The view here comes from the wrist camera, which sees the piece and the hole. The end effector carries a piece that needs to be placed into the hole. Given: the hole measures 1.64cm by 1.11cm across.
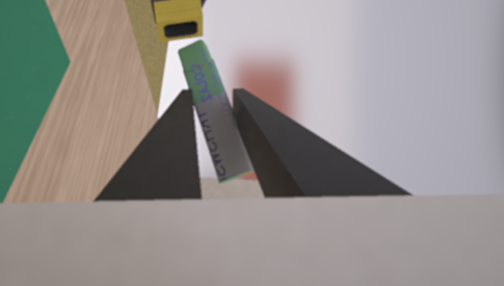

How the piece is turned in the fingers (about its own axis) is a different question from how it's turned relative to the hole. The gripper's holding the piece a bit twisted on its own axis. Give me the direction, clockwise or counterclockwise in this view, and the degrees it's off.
Counterclockwise, 21°

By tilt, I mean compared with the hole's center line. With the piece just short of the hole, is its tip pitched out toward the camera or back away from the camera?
Out toward the camera

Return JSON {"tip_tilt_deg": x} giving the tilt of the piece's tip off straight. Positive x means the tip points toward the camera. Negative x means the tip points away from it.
{"tip_tilt_deg": 2}

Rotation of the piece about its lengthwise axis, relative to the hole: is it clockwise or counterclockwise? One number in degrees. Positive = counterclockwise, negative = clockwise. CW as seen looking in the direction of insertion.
20

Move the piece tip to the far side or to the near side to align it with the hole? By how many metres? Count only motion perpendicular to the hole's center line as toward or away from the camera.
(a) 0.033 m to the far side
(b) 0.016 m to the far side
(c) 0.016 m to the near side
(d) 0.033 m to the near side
c

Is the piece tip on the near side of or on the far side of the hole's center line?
Far side

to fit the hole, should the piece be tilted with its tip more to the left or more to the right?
right

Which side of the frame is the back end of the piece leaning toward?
Right

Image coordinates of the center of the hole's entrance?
(180, 29)

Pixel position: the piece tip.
(191, 48)

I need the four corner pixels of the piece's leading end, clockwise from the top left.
(176, 50), (201, 38), (206, 45), (183, 56)

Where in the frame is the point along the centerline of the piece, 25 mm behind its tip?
(205, 87)

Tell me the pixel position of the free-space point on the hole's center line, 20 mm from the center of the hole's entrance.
(186, 62)

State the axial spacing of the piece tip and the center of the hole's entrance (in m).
0.002 m

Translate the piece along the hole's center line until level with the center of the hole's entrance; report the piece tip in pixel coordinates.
(191, 45)

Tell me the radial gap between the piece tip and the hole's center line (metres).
0.017 m
